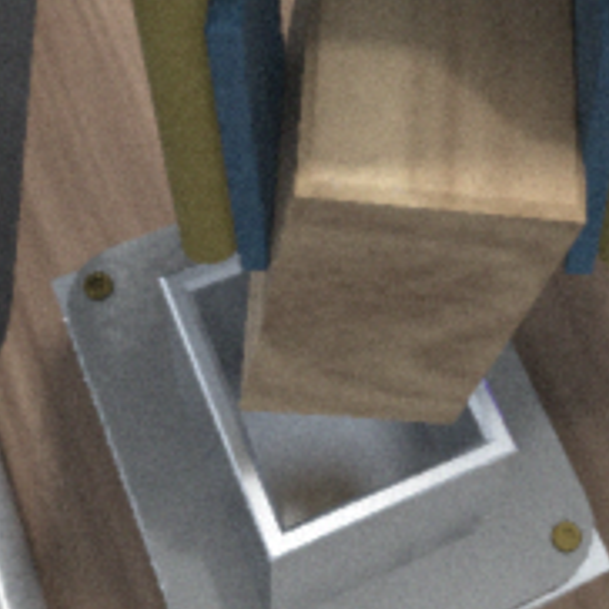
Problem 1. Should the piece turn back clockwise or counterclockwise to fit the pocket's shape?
counterclockwise
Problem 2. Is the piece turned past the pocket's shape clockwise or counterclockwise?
clockwise
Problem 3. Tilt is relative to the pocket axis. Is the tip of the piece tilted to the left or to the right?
The tip is tilted to the left.
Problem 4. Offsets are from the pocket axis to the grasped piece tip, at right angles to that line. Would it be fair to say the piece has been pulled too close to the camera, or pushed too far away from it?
pulled
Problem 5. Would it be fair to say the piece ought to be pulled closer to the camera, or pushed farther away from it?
pushed
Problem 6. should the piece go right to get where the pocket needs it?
no
